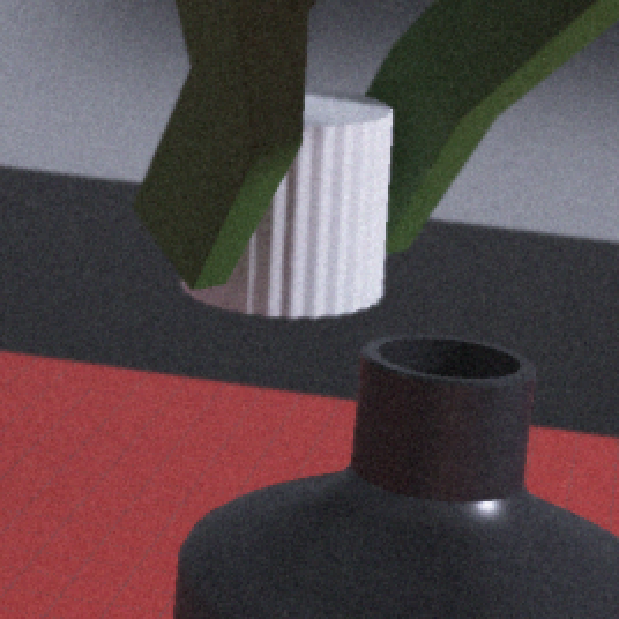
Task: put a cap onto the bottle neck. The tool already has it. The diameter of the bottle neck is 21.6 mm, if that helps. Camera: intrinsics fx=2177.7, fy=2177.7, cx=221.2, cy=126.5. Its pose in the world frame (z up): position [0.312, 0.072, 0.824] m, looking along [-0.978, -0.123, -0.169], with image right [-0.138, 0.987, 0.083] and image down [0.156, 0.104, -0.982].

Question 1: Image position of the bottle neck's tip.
(449, 357)

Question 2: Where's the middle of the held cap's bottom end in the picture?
(281, 287)

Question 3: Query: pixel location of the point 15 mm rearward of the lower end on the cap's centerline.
(287, 179)

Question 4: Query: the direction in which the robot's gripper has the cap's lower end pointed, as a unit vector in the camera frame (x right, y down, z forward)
[-0.04, 0.98, 0.21]

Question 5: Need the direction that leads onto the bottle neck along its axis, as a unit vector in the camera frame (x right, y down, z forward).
[-0.08, 0.98, 0.17]

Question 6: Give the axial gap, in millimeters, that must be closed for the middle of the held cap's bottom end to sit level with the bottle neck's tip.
0.9 mm

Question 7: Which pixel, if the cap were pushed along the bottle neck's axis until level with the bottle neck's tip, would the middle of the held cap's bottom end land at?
(281, 294)

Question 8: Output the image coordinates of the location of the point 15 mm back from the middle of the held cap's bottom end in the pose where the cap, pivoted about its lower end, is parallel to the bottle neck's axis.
(291, 179)

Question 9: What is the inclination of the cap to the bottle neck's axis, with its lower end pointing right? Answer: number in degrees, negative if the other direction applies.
2

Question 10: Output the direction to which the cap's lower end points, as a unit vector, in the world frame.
[-0.04, 0.03, -1.00]

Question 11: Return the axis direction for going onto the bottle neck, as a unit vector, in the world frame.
[0.00, 0.00, -1.00]

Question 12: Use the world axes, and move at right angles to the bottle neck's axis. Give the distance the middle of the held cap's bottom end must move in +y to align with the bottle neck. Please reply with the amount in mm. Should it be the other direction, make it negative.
23.5

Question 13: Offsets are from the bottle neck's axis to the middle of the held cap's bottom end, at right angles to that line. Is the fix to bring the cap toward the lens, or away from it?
Toward the lens, 23.4 mm.

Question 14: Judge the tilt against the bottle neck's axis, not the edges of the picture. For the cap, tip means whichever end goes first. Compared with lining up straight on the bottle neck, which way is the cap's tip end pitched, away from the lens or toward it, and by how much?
Away from the lens, 2°

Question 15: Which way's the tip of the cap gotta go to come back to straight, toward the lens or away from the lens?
Toward
